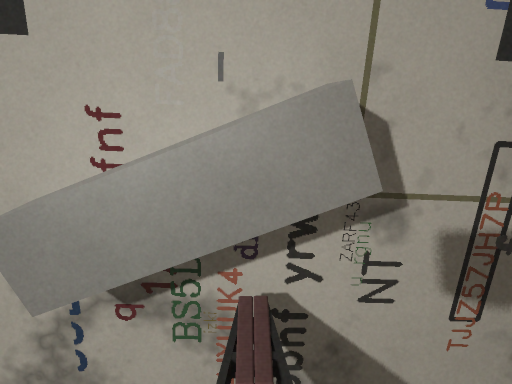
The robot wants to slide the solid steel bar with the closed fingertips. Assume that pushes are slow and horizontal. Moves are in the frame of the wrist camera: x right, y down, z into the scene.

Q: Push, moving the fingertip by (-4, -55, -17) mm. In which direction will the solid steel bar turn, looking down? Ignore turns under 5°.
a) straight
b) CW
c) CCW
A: c
